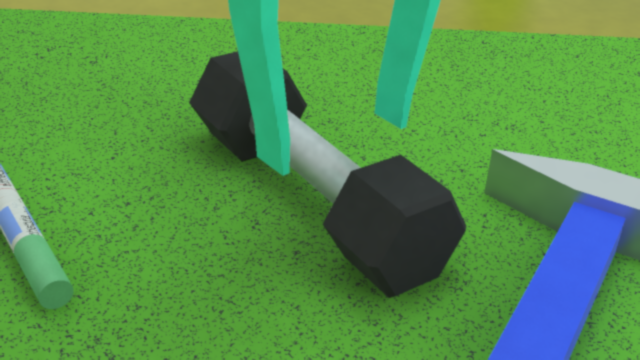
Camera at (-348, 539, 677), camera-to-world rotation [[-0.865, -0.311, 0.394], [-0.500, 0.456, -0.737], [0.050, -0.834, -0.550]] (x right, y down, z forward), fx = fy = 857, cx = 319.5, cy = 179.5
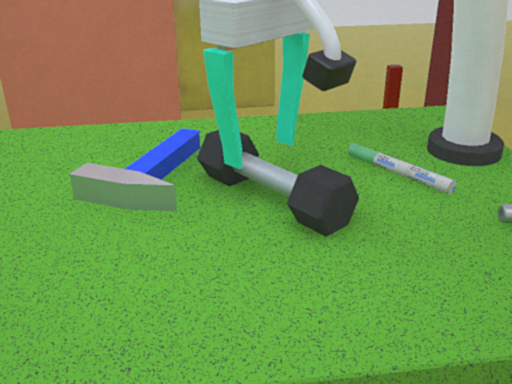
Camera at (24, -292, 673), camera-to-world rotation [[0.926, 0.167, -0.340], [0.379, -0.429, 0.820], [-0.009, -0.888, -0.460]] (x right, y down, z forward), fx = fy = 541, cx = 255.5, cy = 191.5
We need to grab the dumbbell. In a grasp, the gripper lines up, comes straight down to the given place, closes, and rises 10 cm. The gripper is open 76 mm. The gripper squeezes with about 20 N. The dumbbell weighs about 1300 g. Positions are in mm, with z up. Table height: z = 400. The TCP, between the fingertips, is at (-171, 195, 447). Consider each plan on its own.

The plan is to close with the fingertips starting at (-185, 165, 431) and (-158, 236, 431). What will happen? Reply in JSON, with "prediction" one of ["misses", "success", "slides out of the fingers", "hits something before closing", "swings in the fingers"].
{"prediction": "slides out of the fingers"}

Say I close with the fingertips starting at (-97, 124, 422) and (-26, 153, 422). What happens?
A finger hits the dumbbell on the way in.

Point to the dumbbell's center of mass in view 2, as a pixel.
(271, 176)
